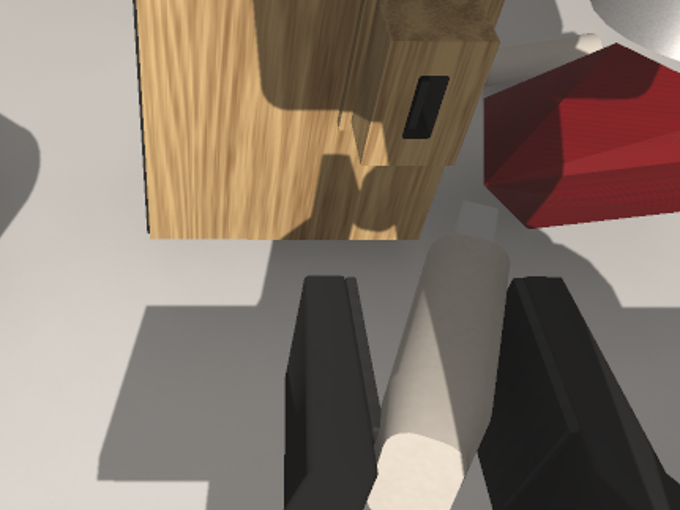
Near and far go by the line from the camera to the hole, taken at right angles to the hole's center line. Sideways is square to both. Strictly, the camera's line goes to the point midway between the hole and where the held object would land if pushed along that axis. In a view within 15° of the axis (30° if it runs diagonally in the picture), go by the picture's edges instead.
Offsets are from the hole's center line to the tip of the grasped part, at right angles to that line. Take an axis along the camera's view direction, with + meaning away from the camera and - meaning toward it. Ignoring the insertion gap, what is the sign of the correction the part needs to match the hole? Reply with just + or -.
+
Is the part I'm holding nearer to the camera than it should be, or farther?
It's nearer than it should be.
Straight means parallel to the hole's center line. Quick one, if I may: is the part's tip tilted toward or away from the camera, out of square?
Away
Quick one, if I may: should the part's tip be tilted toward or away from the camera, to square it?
Toward
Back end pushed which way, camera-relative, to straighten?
Away from the camera.
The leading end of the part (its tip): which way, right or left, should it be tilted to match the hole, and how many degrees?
Left, 13°
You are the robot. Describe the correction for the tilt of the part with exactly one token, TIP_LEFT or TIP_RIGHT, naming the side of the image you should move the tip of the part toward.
TIP_LEFT
